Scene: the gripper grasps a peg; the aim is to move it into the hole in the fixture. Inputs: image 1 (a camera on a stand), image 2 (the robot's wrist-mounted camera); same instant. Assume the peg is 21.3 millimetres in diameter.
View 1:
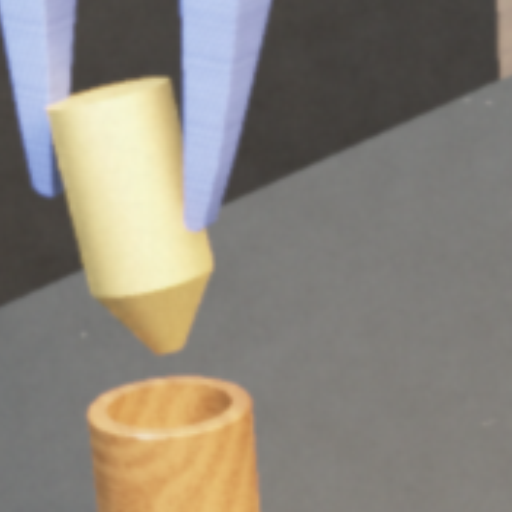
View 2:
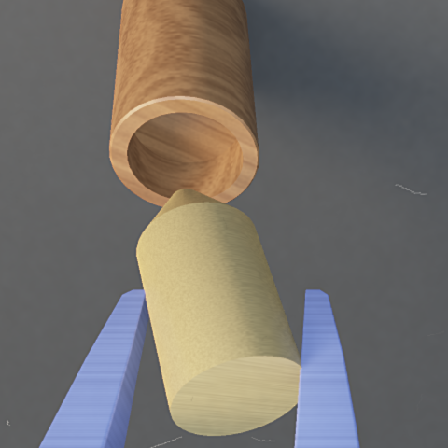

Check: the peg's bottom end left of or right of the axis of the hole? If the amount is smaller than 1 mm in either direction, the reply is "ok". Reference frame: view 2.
ok

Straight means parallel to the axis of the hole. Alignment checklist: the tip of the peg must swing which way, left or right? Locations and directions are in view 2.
right

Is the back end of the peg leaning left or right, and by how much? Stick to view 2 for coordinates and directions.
Right, 11°

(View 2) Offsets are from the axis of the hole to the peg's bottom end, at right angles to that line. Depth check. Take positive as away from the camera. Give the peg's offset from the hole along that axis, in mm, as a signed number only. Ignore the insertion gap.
+1

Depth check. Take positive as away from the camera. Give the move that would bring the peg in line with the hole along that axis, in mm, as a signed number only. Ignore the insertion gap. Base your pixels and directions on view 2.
-1
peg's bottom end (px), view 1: [168, 349]
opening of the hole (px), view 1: [169, 405]
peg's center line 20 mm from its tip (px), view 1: [142, 238]
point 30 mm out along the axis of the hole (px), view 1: [154, 240]
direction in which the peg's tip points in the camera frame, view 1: [0.24, 0.95, 0.22]
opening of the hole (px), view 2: [186, 159]
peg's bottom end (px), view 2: [184, 198]
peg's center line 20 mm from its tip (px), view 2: [206, 277]
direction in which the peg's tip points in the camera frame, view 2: [-0.32, -0.77, 0.55]
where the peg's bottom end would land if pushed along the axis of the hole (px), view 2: [184, 162]
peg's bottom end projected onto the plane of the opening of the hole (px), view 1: [173, 403]

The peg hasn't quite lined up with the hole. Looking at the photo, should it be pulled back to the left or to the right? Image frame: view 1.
It should be pulled back to the left.

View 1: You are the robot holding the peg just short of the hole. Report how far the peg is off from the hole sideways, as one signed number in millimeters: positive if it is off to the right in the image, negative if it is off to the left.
+1 mm
